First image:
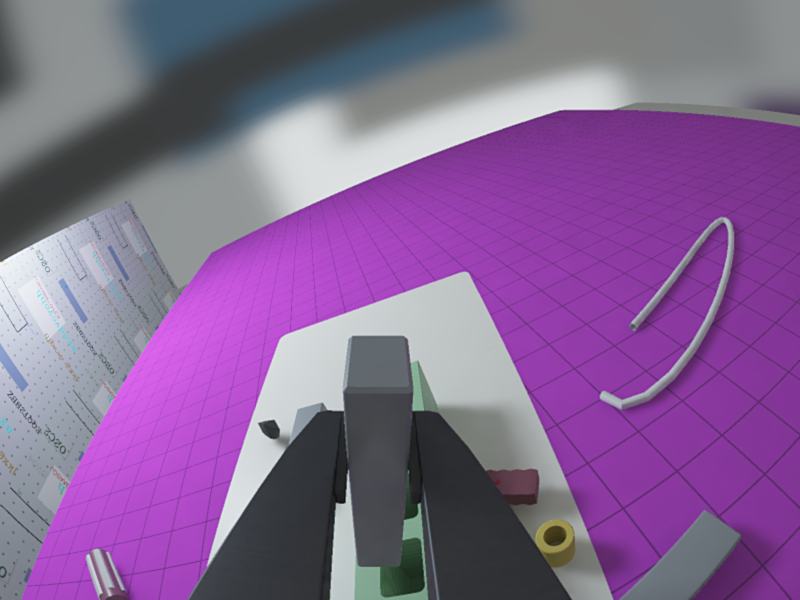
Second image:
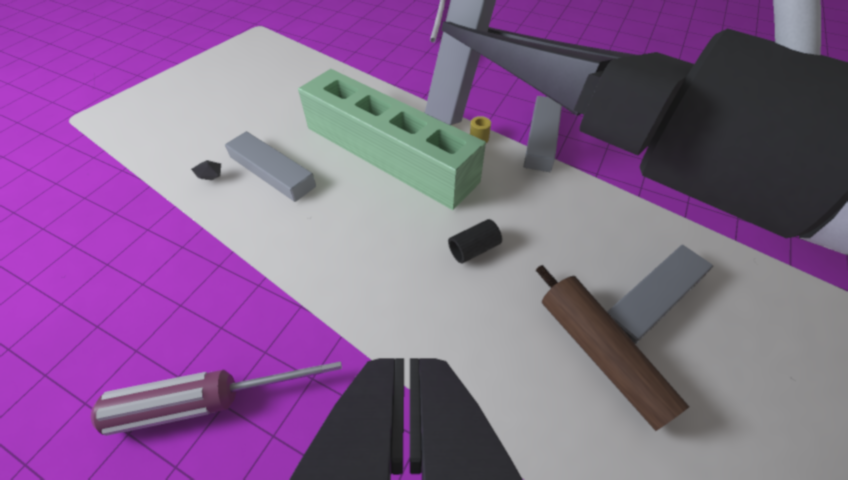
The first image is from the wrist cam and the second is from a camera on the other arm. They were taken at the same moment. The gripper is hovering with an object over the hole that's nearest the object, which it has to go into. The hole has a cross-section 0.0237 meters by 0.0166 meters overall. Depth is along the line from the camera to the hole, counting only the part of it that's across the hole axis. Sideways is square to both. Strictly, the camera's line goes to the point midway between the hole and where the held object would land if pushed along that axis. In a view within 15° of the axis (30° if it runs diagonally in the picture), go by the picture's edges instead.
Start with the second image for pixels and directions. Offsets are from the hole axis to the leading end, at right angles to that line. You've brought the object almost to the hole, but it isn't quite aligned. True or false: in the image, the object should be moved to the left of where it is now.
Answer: False

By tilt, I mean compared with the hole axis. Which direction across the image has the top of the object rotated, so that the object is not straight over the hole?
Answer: Right

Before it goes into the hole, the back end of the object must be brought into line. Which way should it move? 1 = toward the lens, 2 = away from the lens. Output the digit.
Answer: 1
